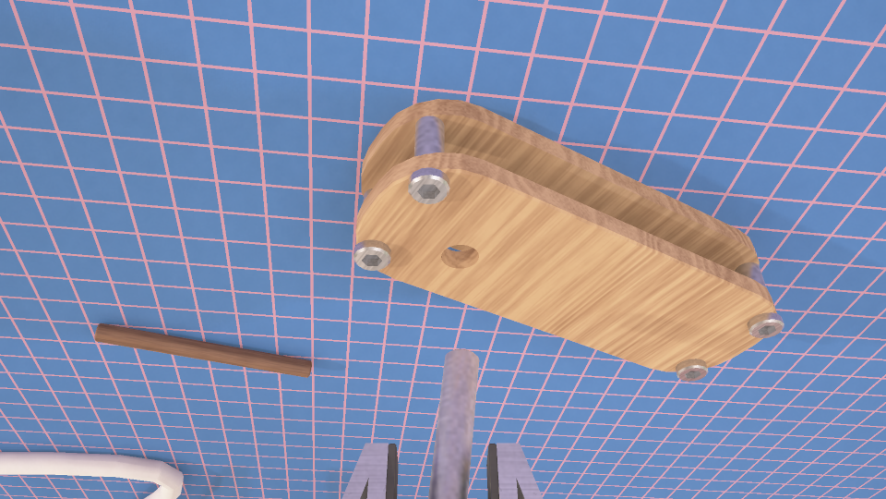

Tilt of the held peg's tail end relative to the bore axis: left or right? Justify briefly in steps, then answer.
Leading end at [462, 357]
20 mm back along its center line: [451, 466]
If it were straight, that would be at [464, 467]
The difference has a component of 13.4 px left
At about 6.39 px/mm, that's 13.4 / 6.39 = 2.1 mm
Its tail end leans asin(2.1 / 20) = 6° that way, so its leading end points right
Final answer: Left
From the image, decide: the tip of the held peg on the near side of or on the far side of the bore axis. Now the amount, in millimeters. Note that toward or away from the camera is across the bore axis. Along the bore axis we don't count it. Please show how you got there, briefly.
Leading end at [462, 357], bore at [460, 256]
Gap along the axis ≈ 16.2 mm
Pushed straight in, it lands at [460, 282]
Its miss has a component of 25.7 px to the far side
Scale that way ≈ 3.37 px/mm
Offset = 25.7 / 3.37 = 7.6 mm
Final answer: 7.6 mm to the far side
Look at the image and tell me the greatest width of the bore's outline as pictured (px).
38
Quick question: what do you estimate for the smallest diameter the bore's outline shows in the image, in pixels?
24
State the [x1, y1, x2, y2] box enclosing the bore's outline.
[441, 244, 478, 268]
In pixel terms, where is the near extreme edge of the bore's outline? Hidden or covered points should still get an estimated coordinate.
[459, 244]
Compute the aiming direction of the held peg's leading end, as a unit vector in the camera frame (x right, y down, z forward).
[0.10, -0.77, 0.63]
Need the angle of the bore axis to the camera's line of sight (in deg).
51
